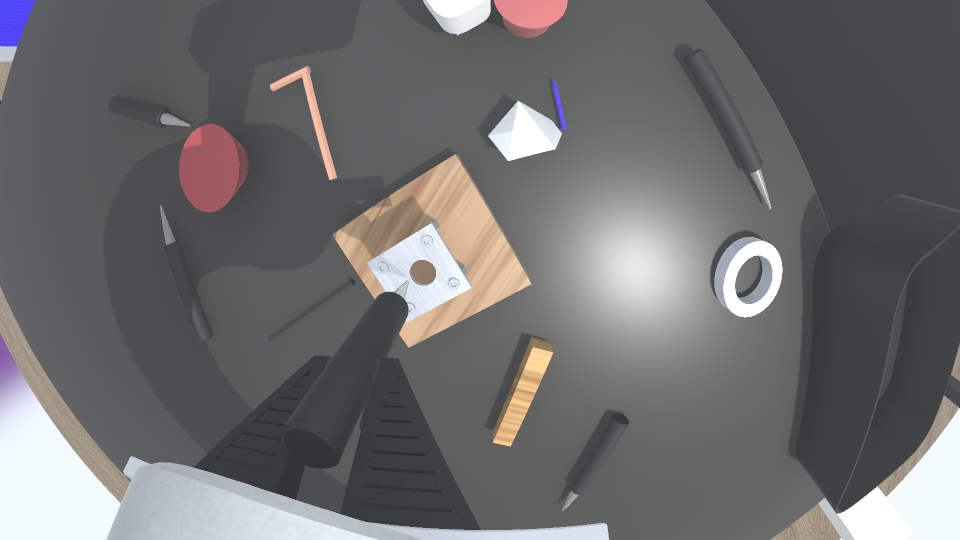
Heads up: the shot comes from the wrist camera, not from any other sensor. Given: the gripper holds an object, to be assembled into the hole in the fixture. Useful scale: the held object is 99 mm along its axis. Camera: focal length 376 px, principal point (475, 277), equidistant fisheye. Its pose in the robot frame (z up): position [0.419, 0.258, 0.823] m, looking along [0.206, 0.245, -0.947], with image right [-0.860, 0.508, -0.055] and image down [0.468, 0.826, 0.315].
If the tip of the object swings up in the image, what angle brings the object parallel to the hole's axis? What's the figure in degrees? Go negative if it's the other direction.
-1

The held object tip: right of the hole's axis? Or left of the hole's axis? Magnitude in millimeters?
left, 6.0 mm

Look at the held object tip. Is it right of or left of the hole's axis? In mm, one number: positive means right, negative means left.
-6.0

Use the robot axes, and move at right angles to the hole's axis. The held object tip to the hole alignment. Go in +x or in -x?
-x

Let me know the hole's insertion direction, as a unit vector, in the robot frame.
[0.00, 0.00, -1.00]

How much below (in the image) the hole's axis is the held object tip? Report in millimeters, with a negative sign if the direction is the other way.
2.8

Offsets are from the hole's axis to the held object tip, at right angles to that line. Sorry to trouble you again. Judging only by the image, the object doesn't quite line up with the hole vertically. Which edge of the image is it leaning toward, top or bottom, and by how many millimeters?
Bottom, 2.8 mm

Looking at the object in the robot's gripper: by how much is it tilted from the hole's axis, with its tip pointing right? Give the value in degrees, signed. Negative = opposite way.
-1

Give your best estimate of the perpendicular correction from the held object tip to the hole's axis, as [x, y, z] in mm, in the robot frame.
[-6.6, 0.7, 0.0]

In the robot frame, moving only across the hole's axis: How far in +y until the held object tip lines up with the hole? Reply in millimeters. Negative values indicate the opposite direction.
0.7

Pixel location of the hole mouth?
(422, 272)

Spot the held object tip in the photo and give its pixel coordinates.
(407, 282)

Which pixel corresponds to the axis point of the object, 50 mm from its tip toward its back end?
(373, 337)

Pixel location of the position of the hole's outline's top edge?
(422, 259)

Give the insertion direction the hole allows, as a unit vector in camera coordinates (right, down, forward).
[0.05, -0.32, 0.95]

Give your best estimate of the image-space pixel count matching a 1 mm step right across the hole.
2.3

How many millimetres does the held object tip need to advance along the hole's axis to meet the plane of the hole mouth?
4.4 mm

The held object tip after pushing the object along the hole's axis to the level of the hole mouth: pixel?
(409, 278)

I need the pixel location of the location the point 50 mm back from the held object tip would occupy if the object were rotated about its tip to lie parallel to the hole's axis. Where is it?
(371, 335)

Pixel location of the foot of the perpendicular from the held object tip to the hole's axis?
(420, 276)

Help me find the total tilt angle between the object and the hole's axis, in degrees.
1 deg
